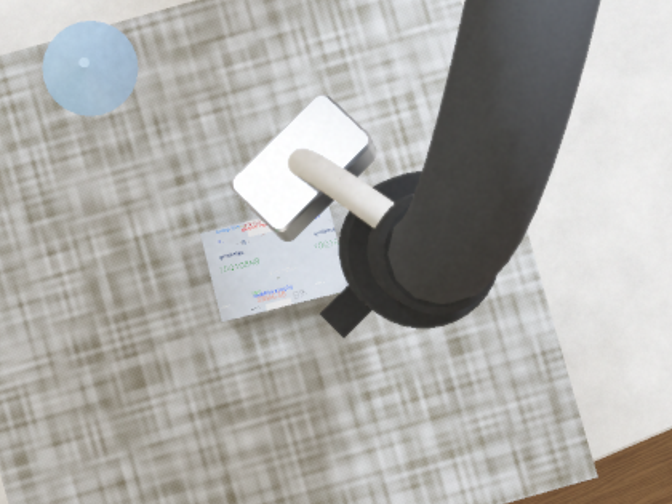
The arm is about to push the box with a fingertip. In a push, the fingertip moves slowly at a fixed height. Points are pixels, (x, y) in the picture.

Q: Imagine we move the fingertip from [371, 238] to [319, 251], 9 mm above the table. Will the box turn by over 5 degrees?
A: No.
